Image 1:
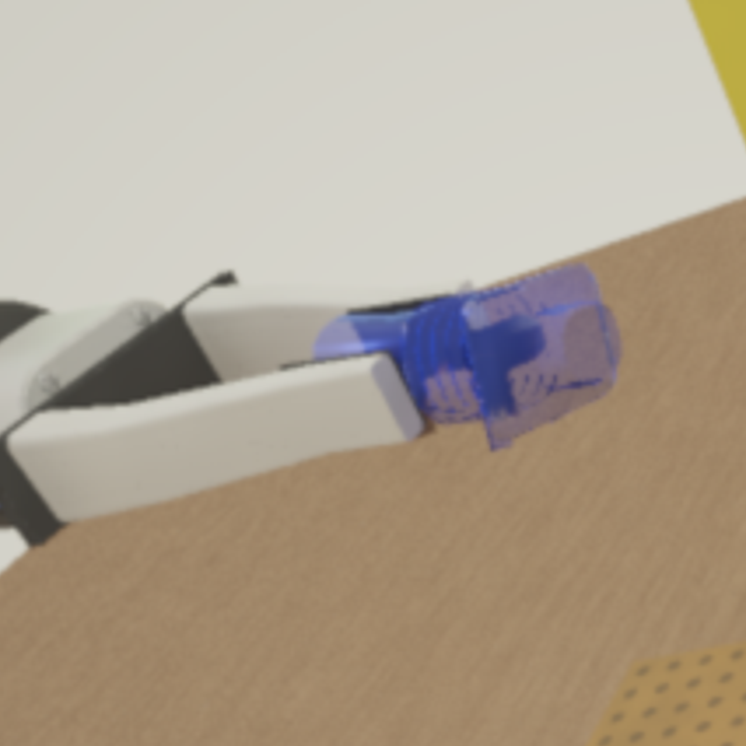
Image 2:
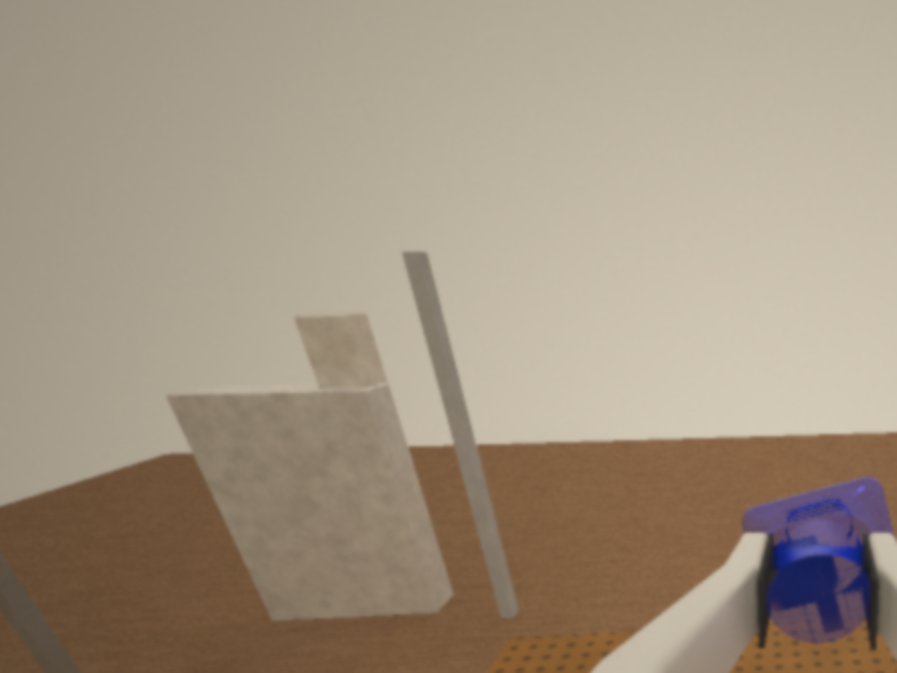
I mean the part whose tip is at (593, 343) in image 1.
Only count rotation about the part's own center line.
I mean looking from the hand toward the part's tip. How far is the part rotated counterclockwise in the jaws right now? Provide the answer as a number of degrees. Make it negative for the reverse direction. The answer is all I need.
15.3
